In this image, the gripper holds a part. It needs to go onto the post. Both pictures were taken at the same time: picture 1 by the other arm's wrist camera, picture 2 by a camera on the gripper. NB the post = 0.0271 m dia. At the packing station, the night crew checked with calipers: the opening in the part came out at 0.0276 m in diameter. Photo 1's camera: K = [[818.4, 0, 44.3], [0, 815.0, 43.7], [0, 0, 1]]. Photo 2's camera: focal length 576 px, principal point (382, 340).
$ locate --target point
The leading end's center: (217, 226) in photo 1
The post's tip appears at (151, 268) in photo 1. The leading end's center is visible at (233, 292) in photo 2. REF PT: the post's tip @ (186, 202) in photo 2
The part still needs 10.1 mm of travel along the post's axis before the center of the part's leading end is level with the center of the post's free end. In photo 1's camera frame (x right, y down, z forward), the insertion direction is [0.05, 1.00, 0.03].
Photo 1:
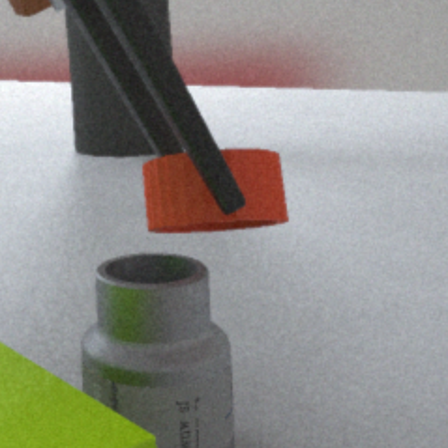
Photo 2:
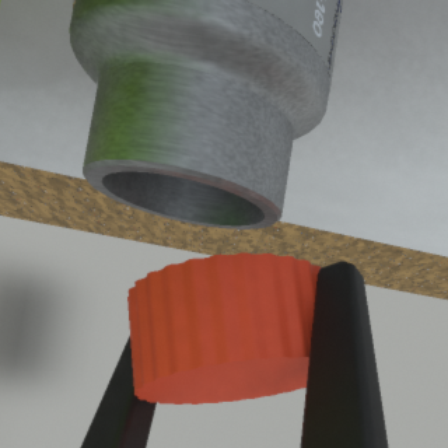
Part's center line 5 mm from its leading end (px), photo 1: (214, 205)
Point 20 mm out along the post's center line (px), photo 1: (147, 186)
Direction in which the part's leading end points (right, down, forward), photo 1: [0.05, 0.95, -0.30]
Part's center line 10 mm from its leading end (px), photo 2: (239, 349)
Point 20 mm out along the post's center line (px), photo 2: (163, 339)
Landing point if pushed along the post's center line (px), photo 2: (242, 234)
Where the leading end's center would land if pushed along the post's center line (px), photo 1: (219, 268)

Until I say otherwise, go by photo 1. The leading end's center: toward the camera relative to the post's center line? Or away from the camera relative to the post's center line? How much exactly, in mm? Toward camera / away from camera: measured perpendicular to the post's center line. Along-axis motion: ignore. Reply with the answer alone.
0.5 mm toward

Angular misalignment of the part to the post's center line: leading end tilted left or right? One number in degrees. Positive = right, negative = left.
3

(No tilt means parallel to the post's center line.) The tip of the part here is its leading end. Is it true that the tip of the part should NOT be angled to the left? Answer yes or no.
no

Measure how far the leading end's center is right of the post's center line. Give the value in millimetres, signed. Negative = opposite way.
16.0

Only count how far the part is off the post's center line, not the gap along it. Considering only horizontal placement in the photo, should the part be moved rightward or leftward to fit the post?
It should be moved leftward.

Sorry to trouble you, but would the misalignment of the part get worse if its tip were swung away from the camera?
No

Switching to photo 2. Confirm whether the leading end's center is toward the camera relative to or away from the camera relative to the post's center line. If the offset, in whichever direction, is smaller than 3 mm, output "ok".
Away

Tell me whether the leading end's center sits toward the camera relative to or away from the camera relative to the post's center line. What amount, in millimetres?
13.3 mm away
